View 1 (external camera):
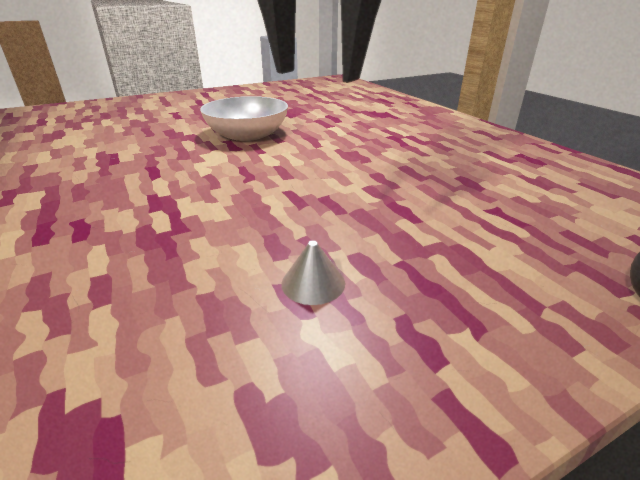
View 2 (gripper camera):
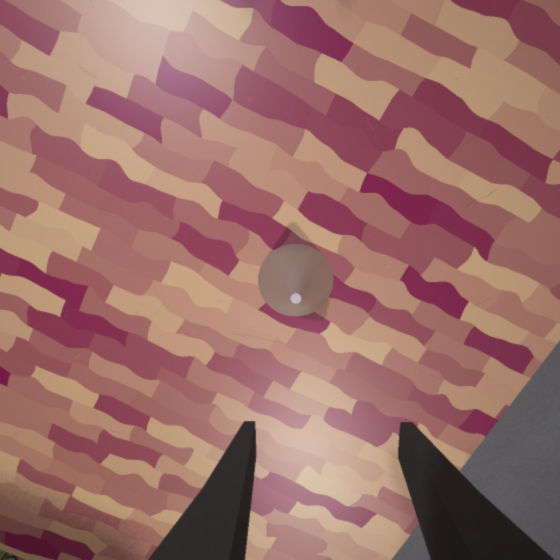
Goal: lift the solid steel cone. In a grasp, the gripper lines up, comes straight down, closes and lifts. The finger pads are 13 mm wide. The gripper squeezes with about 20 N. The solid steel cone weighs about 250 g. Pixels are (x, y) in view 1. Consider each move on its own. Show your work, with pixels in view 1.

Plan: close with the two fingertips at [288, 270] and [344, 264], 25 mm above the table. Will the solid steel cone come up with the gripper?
Way in: clear.
The fingers overlap it by 8 mm from their tips.
They meet a corner or a slope.
That's too steep for friction to hold.
Answer: No

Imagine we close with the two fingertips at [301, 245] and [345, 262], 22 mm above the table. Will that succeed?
Way in: clear.
The fingers overlap it by 11 mm from their tips.
They meet a corner or a slope.
That's too steep for friction to hold.
Answer: No
